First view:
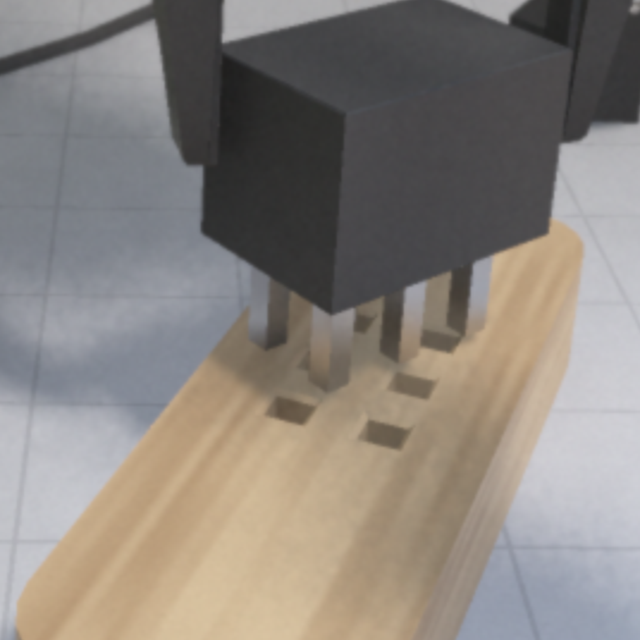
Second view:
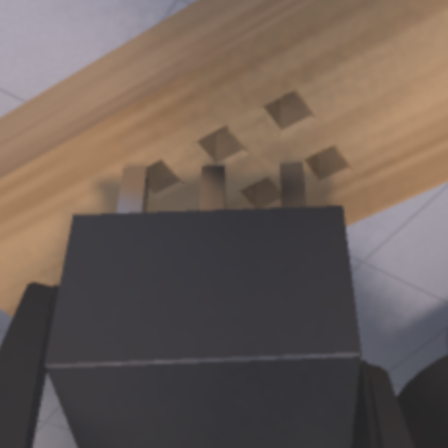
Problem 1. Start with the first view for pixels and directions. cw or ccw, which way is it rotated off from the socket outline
cw
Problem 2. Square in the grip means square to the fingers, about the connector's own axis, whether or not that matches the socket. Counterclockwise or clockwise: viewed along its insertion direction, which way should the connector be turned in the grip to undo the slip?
It should be turned clockwise in the grip.
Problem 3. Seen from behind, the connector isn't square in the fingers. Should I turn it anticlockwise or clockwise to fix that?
clockwise
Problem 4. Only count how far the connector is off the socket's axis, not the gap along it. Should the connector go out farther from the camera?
No
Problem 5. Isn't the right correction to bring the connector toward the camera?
Yes
